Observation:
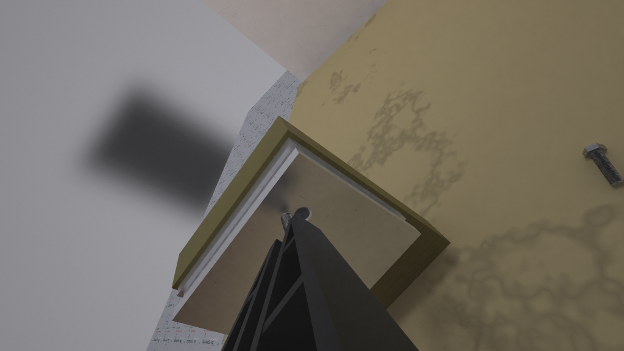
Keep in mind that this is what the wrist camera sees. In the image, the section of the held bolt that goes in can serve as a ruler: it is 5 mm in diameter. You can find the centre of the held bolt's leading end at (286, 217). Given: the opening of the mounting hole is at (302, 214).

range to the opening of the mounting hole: 12.3 cm
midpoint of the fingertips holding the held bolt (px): (294, 238)
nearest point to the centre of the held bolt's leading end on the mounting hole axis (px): (304, 218)
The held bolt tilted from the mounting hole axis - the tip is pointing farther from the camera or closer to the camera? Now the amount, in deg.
Unclear from this view: somewhere between 14° closer and 20° farther. A closer look or another angle would help.
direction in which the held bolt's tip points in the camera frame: [-0.25, -0.42, 0.87]
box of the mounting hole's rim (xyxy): [295, 208, 310, 221]
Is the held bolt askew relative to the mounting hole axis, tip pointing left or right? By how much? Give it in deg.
Can't tell exactly from this view: probably between 29° left and 6° right. I'd look again from closer, or from another side.
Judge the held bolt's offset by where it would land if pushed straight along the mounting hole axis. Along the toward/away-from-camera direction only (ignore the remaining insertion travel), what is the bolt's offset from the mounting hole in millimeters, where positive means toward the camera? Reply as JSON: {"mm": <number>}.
{"mm": 4.0}
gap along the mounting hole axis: 0.0030 m
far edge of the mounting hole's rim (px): (304, 220)
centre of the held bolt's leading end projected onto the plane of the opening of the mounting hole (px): (285, 213)
